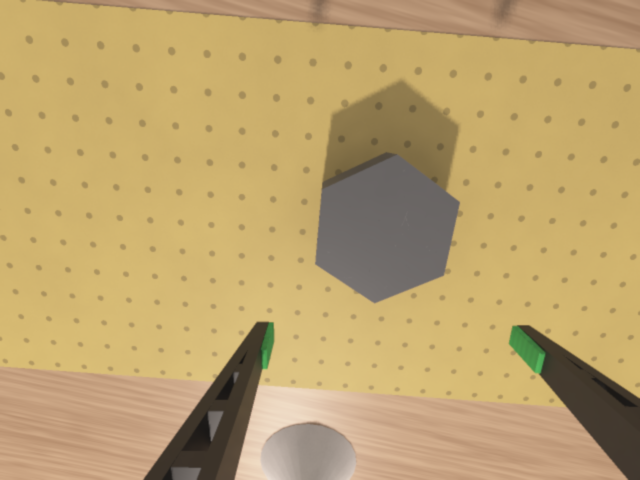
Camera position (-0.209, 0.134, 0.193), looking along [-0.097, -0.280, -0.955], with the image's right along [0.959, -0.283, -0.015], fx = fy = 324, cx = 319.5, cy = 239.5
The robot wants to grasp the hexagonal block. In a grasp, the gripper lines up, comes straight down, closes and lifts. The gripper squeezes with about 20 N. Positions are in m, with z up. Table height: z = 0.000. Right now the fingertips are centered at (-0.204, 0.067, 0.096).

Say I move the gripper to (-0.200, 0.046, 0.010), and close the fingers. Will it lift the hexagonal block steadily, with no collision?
No.

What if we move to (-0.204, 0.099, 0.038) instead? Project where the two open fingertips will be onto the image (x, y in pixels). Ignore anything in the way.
(271, 208) and (436, 210)

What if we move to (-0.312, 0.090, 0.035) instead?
(87, 278) and (236, 280)

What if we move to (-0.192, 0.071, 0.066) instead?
(310, 276) and (500, 278)

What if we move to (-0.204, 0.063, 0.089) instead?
(281, 329) and (500, 332)

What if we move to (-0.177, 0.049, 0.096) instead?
(364, 355) and (595, 359)

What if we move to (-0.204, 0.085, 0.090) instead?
(261, 278) and (493, 281)

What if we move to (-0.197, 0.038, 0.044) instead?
(320, 318) and (475, 320)

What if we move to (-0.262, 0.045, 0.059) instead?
(189, 353) and (353, 356)
